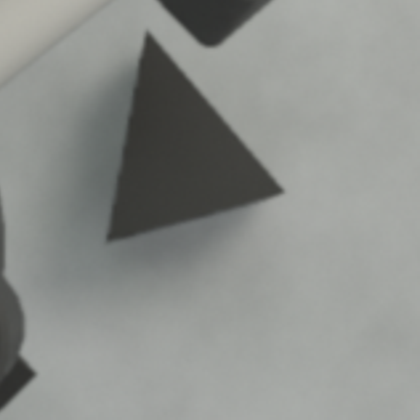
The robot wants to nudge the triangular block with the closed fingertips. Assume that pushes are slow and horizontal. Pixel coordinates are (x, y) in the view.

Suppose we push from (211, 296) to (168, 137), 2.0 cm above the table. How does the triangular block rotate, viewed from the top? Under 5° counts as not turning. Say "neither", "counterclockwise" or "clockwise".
neither
